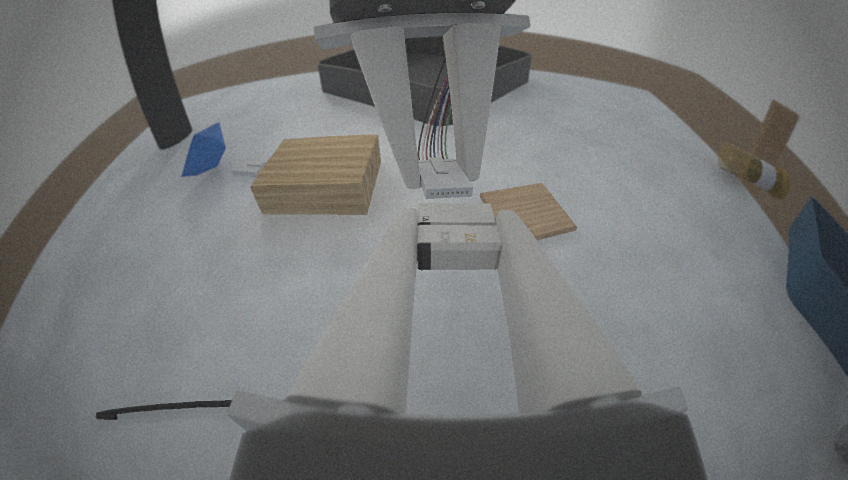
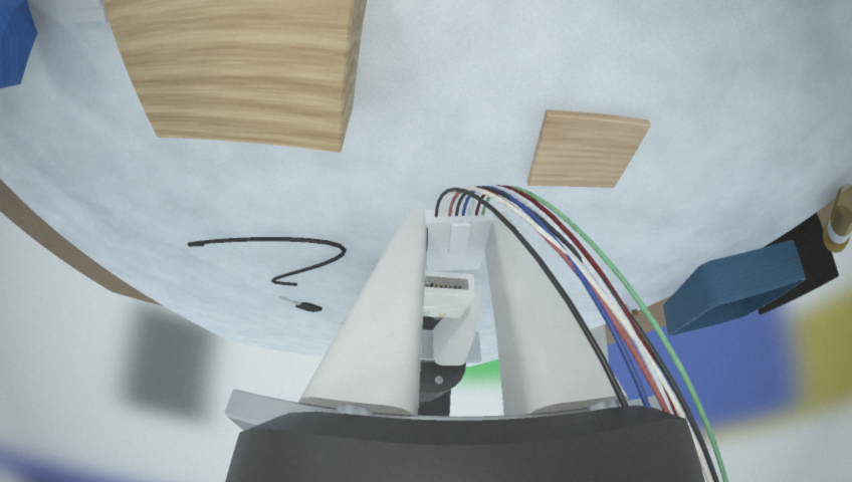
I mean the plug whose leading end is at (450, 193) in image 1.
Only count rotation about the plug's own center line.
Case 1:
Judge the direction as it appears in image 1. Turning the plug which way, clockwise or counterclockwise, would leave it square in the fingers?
counterclockwise

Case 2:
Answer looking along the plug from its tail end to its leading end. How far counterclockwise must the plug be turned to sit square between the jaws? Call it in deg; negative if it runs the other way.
-5

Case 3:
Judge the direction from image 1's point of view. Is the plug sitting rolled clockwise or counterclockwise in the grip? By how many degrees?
5° clockwise
